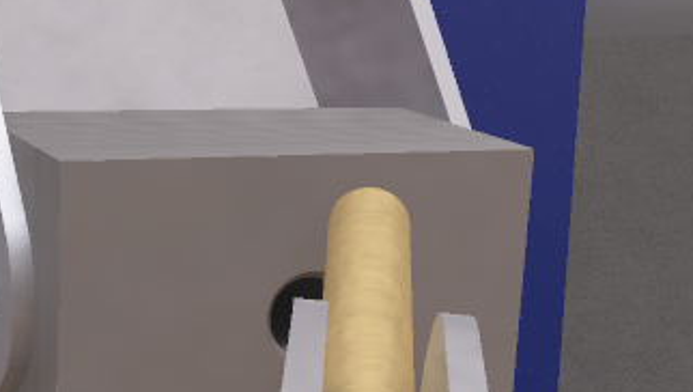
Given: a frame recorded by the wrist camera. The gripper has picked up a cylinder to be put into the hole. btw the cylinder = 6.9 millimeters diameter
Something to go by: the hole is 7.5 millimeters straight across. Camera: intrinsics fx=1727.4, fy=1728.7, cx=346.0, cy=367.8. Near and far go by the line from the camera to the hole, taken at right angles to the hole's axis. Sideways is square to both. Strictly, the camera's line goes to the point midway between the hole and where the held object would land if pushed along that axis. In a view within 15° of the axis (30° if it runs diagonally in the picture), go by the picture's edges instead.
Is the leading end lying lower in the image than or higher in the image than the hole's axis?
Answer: Higher

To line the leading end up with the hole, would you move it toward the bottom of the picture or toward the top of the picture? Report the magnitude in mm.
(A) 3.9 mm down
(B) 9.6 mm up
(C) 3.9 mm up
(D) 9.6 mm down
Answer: D

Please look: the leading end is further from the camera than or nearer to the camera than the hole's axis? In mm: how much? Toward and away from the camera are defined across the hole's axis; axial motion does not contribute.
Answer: Nearer, 5.0 mm

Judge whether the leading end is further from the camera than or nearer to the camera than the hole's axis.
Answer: Nearer

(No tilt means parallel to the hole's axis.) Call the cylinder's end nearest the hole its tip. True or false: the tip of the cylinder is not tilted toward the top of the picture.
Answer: False

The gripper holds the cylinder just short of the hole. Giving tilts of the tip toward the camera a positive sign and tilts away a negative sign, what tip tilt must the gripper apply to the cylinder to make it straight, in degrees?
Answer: +19.5°

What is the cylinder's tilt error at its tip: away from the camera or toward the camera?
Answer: The tip is off by 19.5° away from the camera.

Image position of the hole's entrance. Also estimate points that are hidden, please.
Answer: (310, 318)

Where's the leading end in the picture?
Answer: (369, 225)

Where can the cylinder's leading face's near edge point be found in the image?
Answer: (336, 202)

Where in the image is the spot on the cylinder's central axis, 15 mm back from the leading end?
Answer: (367, 302)

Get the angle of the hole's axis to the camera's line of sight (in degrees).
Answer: 29.9°

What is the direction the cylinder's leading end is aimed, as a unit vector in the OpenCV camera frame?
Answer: [0.02, -0.47, 0.88]

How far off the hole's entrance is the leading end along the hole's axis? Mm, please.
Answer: 10.4 mm

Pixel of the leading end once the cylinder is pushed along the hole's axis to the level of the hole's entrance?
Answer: (315, 201)

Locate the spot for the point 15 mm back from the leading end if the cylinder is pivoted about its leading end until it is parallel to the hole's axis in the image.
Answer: (458, 265)
